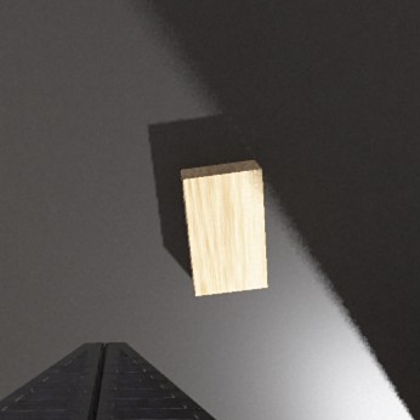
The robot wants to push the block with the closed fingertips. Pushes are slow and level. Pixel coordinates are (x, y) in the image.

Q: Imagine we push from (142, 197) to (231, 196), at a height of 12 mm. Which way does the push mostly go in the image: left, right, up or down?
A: right

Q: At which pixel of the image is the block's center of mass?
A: (224, 229)

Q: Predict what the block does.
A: It slides, and turns clockwise by about 35° (seen from above).
